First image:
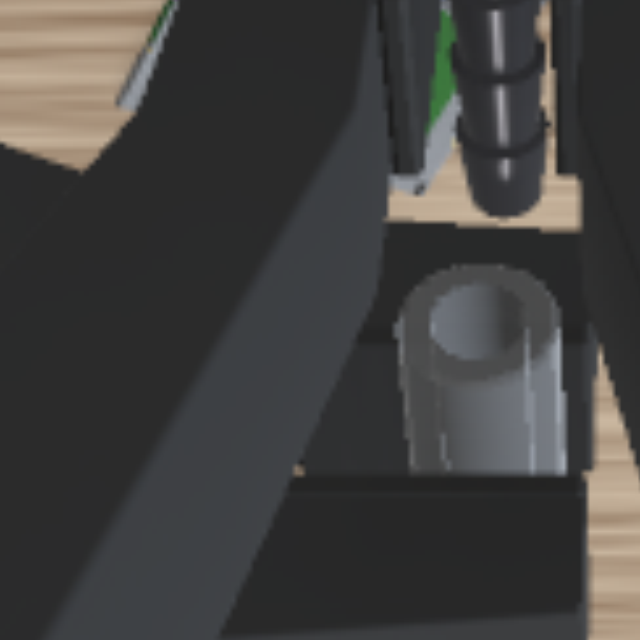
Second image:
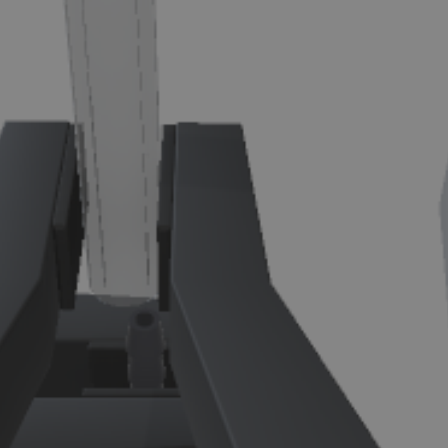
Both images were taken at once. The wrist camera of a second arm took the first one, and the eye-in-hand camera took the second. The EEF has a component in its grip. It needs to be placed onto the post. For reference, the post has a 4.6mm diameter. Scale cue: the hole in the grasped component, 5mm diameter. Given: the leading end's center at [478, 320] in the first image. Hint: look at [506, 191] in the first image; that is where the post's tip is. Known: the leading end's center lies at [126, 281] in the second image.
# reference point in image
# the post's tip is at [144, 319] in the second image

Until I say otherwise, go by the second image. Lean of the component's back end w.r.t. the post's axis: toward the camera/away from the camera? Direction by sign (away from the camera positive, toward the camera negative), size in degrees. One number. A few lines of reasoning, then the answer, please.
If it were straight, the component would be seen about 46° from end-on
It's seen about 46° from end-on
Its back end leans 46 - 46 = 0°
Final answer: 0
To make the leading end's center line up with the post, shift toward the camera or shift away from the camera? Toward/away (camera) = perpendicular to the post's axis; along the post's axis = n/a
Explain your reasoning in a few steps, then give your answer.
The second image: leading end at [126, 281], post at [144, 319]
The first image: leading end at [478, 320], post at [506, 191]
Let g be the gap along the axis, d the offset away from the second image's camera, and s the offset to the right in the second image
s ≈ -1.8 mm
In the second image it looks 4.2 mm out along the axis: 0.7 g + 0.72 d + 0.01 s = 4.2
In the first image it looks -1.8 mm across the axis (right is positive): 0.98 d + 0.18 s = -1.8
Solving: g = 7.6 mm, d = -1.5 mm
Final answer: Away
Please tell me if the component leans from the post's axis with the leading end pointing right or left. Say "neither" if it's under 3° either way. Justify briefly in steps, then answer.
Leading end at [126, 281]
30 mm back along its center line: [112, 48]
If it were straight, that would be at [116, 48]
The difference has a component of 4.3 px left
At about 10.74 px/mm, that's 4.3 / 10.74 = 0.4 mm
Its back end leans asin(0.4 / 30) = 1° that way, so its leading end points right
Final answer: neither
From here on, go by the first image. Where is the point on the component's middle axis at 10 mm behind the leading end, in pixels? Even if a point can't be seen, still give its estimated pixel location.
[487, 447]
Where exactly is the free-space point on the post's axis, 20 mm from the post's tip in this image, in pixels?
[521, 447]
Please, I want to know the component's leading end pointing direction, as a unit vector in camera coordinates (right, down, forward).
[0.00, -0.79, -0.61]
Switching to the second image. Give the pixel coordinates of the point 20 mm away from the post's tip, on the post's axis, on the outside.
[140, 184]
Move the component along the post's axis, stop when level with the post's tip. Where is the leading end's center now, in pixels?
[129, 329]
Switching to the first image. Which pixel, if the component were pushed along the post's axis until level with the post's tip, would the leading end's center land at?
[470, 216]
